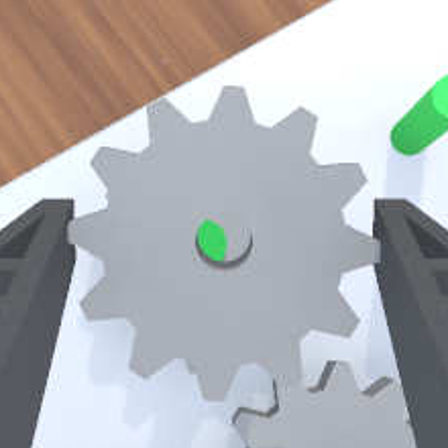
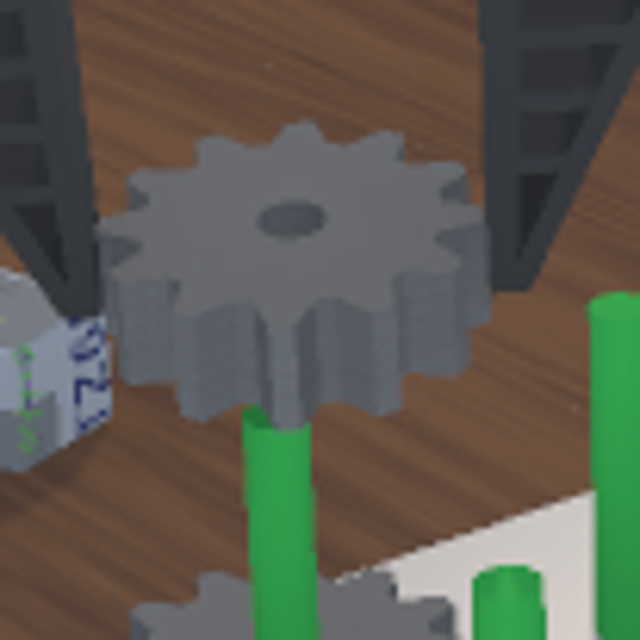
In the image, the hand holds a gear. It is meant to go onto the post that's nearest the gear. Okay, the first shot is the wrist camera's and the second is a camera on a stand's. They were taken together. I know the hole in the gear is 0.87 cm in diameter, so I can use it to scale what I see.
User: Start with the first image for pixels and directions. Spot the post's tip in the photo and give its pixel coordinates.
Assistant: [203, 243]
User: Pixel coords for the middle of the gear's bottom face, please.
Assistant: [224, 235]
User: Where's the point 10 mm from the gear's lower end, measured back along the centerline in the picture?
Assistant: [224, 239]
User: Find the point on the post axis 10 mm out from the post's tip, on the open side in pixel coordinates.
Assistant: [203, 240]
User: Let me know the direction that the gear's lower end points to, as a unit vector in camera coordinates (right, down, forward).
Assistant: [0.00, 0.09, 1.00]
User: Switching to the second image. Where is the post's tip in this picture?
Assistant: [275, 414]
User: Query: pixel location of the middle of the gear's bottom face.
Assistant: [298, 321]
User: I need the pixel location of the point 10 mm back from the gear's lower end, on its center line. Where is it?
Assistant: [294, 252]
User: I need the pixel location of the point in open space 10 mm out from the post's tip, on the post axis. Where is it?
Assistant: [271, 341]
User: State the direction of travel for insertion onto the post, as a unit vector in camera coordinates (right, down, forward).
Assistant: [0.02, 0.94, 0.33]
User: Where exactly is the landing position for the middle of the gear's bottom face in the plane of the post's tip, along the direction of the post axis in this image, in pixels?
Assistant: [302, 410]
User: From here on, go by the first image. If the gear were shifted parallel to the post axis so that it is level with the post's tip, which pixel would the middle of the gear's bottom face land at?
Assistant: [223, 239]
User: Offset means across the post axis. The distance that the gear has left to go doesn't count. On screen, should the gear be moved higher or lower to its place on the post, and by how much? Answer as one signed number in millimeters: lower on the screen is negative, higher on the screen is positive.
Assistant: -1 mm
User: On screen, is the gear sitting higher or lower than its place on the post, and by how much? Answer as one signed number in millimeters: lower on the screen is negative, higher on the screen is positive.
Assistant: +1 mm
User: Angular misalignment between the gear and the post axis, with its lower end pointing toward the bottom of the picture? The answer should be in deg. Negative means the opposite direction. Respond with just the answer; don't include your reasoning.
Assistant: -8
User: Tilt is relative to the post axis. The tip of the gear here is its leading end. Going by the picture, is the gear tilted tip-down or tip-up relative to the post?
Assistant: tip-up
